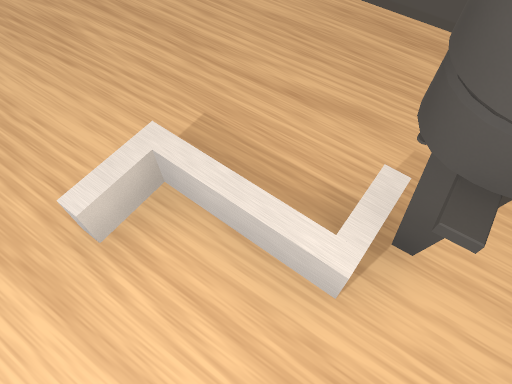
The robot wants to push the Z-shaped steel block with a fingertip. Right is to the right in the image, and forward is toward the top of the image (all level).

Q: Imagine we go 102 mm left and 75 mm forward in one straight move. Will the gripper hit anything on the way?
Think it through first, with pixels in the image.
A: Path of the gripper's tip: (403, 246) to (233, 145)
Height above the table: 5 mm to 5 mm
After 7 mm, a finger hits the Z-shaped steel block at (396, 199).
Answer: Yes
